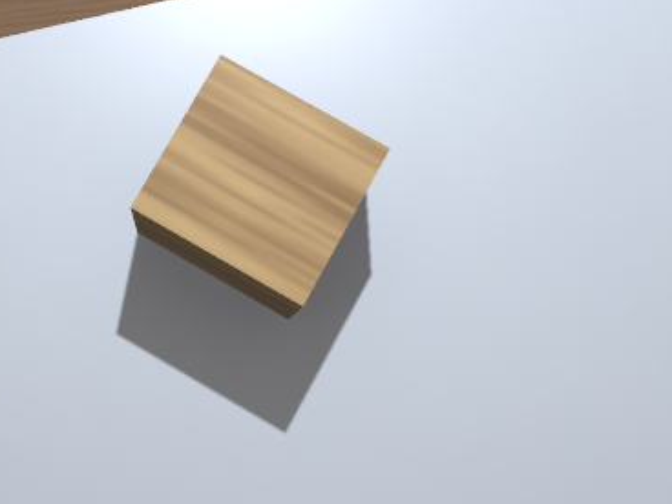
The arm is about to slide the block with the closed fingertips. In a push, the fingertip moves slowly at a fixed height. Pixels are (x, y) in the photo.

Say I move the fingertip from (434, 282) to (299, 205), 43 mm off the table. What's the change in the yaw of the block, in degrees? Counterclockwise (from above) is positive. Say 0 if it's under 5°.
0
